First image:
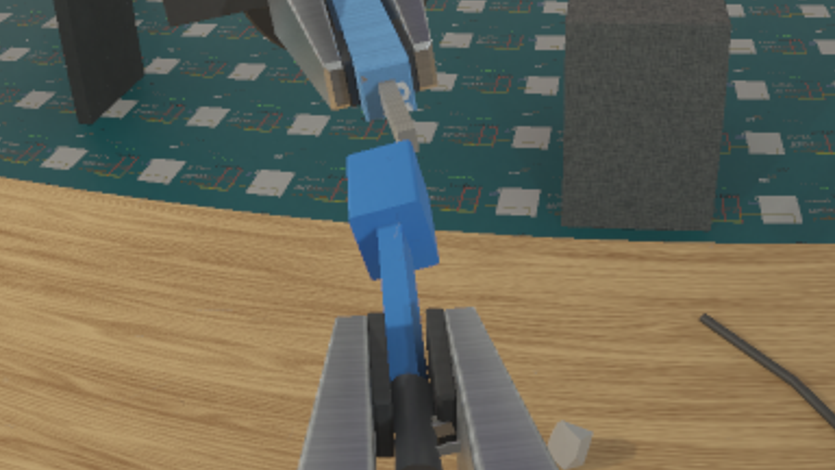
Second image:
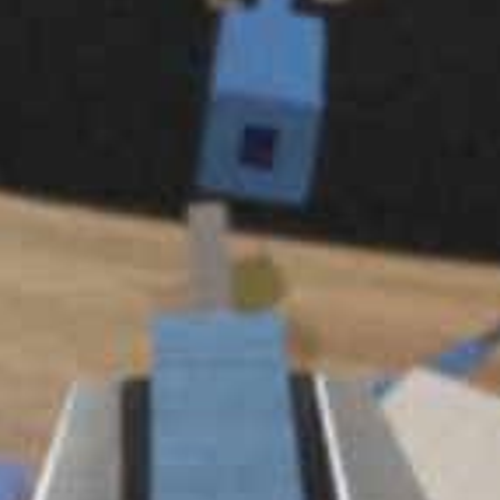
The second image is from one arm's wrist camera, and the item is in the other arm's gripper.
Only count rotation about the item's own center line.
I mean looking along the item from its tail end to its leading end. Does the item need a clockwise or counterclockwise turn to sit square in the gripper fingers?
clockwise
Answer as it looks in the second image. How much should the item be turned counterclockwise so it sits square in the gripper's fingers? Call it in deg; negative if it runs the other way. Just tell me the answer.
+13
